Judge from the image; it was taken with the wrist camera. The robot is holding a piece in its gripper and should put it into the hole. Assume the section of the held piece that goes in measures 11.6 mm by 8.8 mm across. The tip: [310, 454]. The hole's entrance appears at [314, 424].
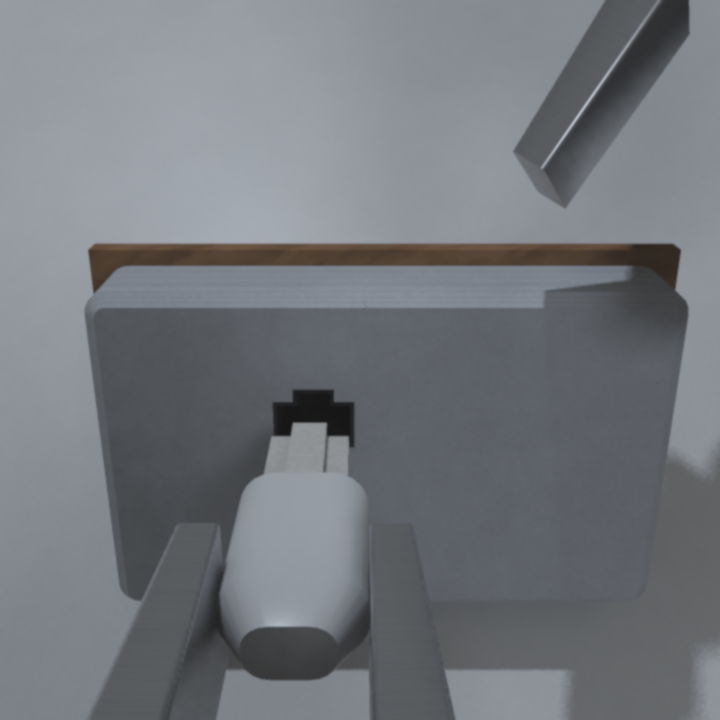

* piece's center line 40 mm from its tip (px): [291, 631]
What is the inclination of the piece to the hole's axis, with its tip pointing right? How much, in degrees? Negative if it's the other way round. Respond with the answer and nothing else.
0
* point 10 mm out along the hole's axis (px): [310, 454]
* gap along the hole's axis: 0.0101 m
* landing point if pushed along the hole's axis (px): [314, 425]
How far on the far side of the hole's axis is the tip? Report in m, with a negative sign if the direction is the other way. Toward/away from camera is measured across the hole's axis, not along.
0.0000
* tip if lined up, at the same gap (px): [310, 454]
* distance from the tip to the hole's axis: 0.0000 m
